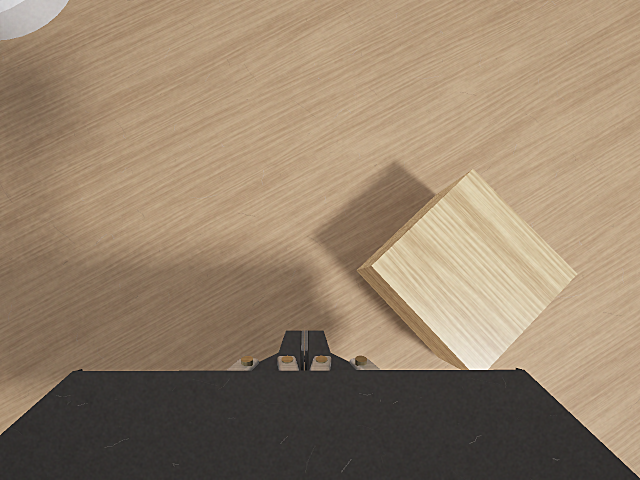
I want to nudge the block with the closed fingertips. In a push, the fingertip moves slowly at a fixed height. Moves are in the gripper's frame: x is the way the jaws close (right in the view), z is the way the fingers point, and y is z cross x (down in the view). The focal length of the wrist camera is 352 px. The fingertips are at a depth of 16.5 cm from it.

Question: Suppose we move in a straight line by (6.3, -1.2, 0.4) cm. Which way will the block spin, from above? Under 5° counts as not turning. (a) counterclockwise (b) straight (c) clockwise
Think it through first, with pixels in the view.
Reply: The push goes from (304, 346) to (436, 320).
In the view, it goes mostly right.
The center of mass is at (453, 272).
The push's line passes below the center of mass.
Pushing right, below the center of mass, turns it counterclockwise.
Answer: a
